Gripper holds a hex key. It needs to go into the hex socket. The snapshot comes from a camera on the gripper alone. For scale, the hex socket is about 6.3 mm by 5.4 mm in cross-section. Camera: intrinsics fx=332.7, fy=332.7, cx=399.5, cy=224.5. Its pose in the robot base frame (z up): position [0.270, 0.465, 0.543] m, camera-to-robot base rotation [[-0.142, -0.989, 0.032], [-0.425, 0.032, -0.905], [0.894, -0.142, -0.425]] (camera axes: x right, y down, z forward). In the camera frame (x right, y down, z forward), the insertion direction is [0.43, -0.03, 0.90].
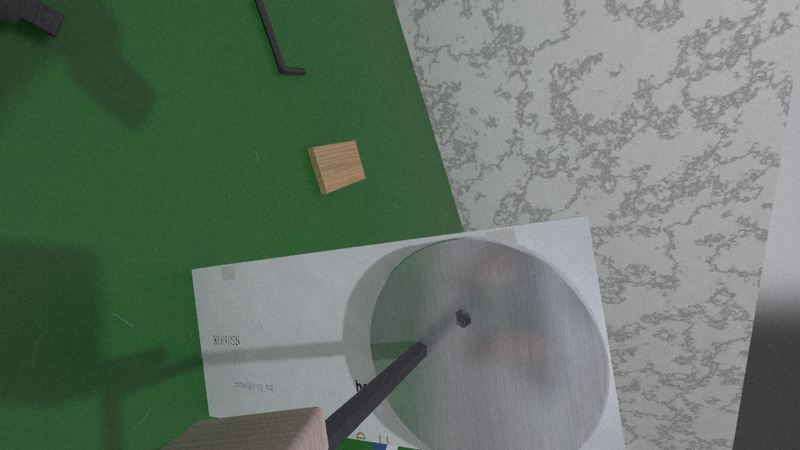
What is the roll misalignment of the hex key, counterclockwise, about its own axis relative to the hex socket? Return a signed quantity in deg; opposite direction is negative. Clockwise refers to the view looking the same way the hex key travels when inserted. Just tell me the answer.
0
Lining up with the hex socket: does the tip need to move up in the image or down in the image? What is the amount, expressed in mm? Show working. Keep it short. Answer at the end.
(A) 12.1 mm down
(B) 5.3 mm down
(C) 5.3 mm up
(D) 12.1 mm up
Tip at (420, 349), hex socket at (462, 318)
Gap along the axis ≈ 1.3 mm
Pushed straight in, it lands at (421, 348)
Its miss has a component of 36.4 px down in the image
Scale that way ≈ 3.01 px/mm
Offset = 36.4 / 3.01 = 12.1 mm
So: D
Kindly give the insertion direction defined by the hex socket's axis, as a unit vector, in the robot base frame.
[0.00, -1.00, 0.00]
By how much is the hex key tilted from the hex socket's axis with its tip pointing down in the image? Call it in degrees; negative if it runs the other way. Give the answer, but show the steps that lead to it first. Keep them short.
Tip at (420, 349)
30 mm back along its center line: (378, 388)
If it were straight, that would be at (376, 394)
The difference has a component of 5.8 px up in the image
At about 3.89 px/mm, that's 5.8 / 3.89 = 1.5 mm
Its rear end leans asin(1.5 / 30) = 3° that way, so its tip points down in the image
So: 3
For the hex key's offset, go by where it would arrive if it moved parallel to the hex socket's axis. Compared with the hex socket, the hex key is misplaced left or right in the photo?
Left
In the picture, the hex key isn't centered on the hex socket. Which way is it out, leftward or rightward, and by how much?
Leftward, 13.9 mm
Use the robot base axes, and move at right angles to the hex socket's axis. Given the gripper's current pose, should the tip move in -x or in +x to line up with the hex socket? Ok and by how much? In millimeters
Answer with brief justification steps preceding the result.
Move right ≈ 13.9 mm, along [-0.16, 0.00, 0.99]
Move down in the image ≈ -12.1 mm, along [-0.99, 0.00, -0.16]
x: 13.9 × -0.16 + -12.1 × -0.99 = 9.8 mm
So: +x, 9.8 mm
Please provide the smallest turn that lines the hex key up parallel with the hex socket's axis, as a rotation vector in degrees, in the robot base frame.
[-2, 0, 3]
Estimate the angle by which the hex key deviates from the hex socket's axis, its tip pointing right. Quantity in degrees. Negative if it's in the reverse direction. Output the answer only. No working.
-1
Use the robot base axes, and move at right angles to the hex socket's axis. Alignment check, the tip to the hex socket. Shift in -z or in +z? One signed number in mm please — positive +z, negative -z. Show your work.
Move right ≈ 13.9 mm, along [-0.16, 0.00, 0.99]
Move down in the image ≈ -12.1 mm, along [-0.99, 0.00, -0.16]
z: 13.9 × 0.99 + -12.1 × -0.16 = 15.7 mm
So: 15.7
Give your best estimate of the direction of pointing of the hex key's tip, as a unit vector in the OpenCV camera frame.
[0.40, 0.02, 0.91]
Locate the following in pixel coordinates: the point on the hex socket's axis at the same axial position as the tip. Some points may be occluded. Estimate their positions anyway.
(461, 319)
